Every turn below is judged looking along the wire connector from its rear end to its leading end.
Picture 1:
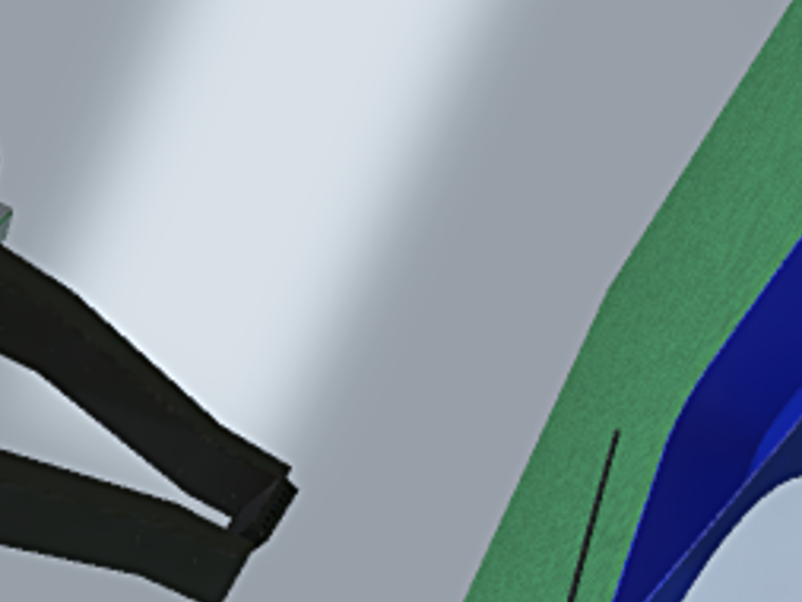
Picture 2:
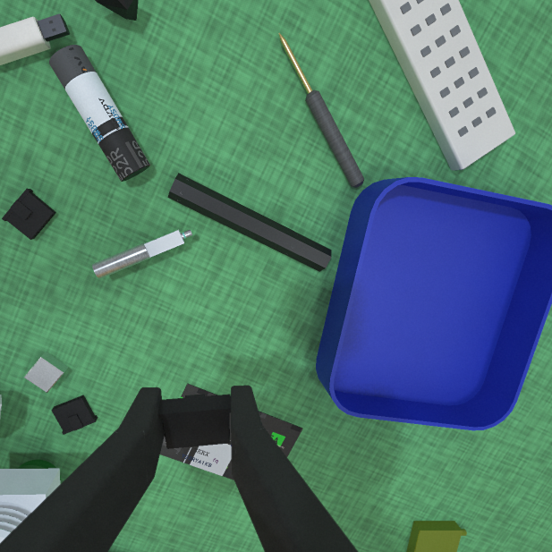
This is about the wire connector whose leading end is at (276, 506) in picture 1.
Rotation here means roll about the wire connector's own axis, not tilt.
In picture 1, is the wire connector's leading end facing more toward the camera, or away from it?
toward
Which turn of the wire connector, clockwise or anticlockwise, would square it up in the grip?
clockwise
